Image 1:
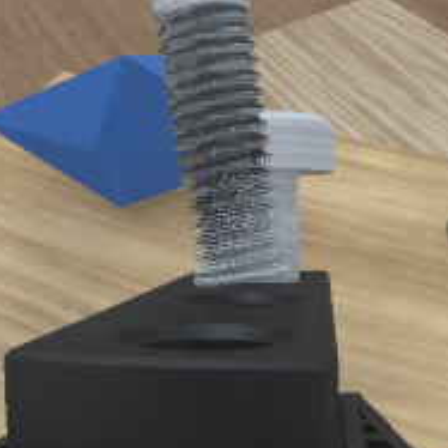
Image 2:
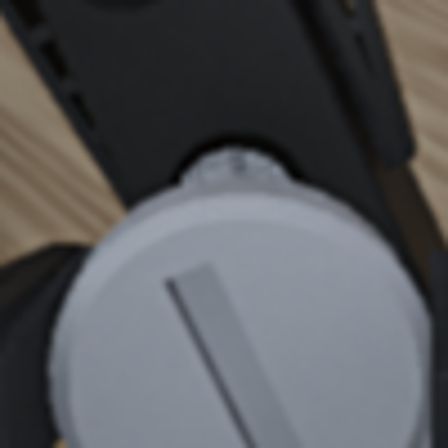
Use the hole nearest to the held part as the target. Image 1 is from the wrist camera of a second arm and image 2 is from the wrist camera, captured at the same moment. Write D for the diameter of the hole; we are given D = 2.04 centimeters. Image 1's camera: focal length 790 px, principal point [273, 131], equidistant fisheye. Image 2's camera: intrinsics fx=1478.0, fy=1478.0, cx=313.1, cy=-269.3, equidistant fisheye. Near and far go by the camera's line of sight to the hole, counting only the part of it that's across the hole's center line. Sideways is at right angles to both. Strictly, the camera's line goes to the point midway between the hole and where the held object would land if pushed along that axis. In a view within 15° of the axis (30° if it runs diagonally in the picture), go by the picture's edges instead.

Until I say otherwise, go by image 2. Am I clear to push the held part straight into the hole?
Not yet. Tilt the held part's tail end 4.9° left and 7.4° to the far side, pivoting on its tip. Then guide it straight in.
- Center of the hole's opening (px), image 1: [242, 298]
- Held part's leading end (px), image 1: [242, 278]
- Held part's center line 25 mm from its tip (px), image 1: [223, 153]
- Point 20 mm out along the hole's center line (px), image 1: [242, 197]
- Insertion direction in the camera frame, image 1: [0.00, 0.99, -0.10]
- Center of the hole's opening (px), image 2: [239, 201]
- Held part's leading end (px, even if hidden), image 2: [235, 206]
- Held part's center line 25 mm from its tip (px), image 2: [237, 234]
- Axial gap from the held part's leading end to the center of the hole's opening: 4.0 mm
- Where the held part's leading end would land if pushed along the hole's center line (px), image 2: [238, 200]
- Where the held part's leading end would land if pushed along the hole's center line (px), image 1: [242, 298]
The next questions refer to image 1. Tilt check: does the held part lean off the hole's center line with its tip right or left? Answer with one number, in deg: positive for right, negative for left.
8.8
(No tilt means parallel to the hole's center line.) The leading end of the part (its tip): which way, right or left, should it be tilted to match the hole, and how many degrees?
Left, 8.8°
